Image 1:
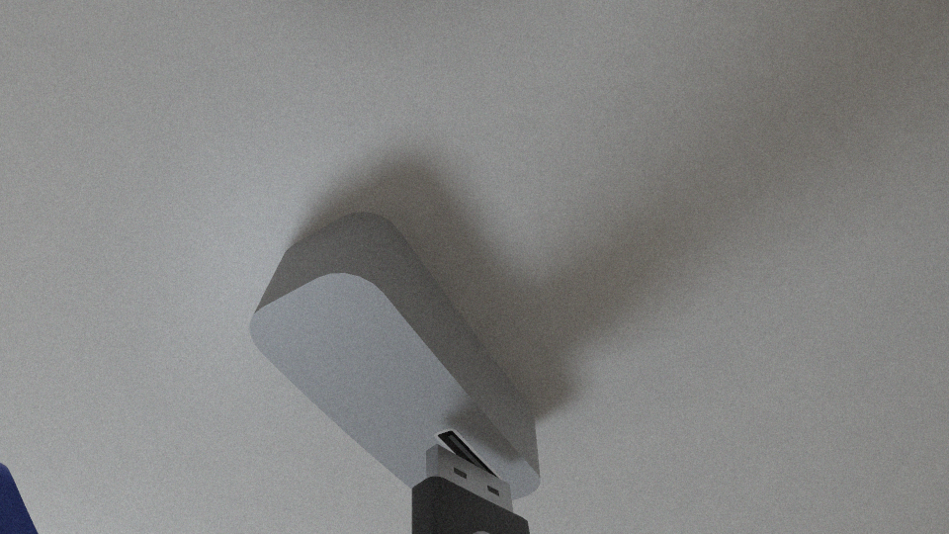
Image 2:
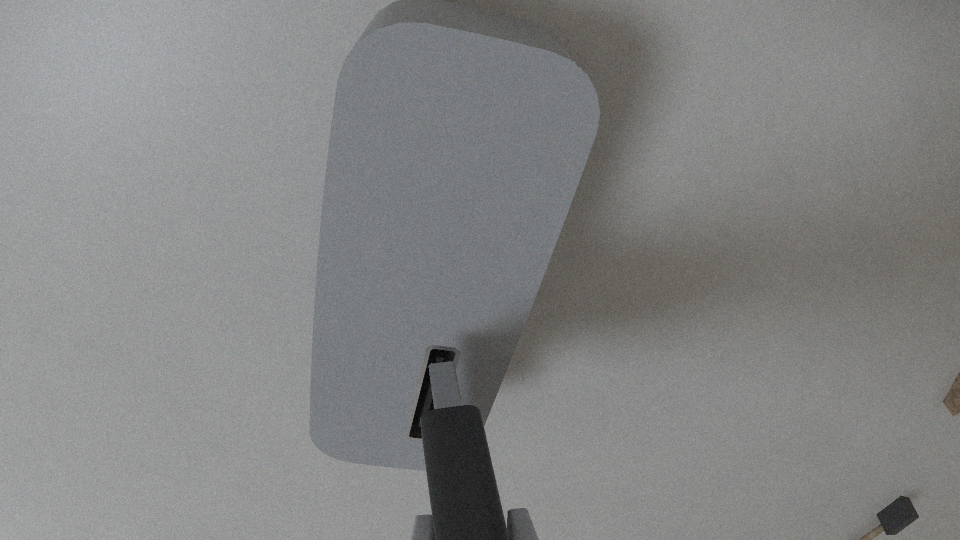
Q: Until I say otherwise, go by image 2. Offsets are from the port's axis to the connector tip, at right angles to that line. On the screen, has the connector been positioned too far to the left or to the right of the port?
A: It has been positioned too far to the right.
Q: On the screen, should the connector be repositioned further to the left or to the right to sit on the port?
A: It should be repositioned further to the left.
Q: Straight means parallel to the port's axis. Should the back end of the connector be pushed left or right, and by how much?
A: Left, 5°
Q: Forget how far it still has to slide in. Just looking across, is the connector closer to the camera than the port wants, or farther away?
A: closer
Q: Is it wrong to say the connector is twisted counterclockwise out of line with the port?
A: No
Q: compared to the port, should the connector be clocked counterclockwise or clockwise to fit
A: clockwise
